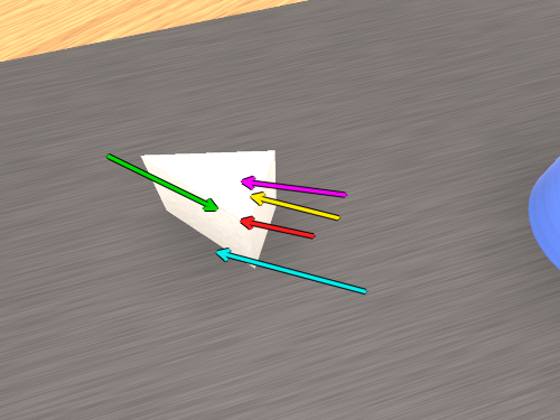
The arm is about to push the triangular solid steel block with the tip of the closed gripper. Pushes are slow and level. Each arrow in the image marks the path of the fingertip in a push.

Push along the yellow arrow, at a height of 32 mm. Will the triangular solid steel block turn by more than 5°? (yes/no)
no

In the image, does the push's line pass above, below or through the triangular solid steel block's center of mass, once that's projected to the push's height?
Through it

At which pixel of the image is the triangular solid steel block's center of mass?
(227, 204)

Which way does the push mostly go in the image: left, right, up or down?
left

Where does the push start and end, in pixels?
From (337, 218) to (253, 196)
